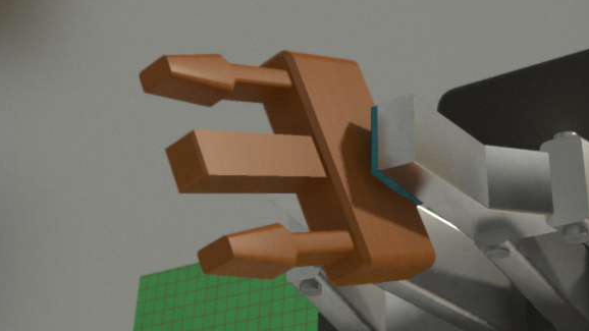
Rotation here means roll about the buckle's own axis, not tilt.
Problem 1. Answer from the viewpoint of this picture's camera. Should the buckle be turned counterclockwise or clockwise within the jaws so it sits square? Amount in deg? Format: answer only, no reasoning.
Clockwise, 12 deg
